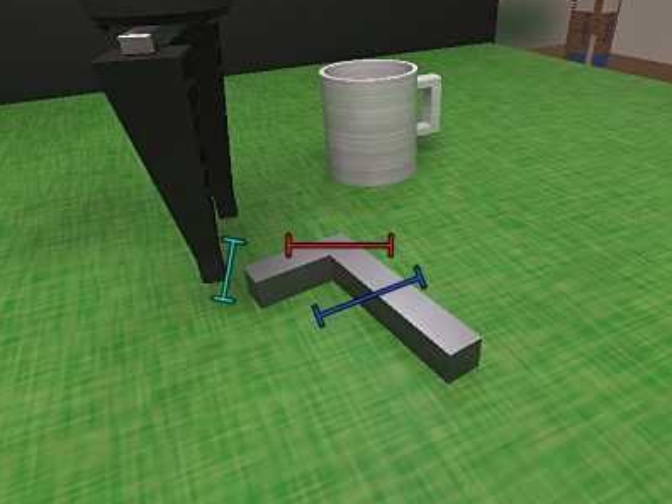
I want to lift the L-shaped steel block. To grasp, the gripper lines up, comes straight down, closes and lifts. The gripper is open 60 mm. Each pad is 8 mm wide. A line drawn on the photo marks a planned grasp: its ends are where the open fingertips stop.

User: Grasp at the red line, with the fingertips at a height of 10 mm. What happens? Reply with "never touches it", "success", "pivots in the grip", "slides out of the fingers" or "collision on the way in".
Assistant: slides out of the fingers
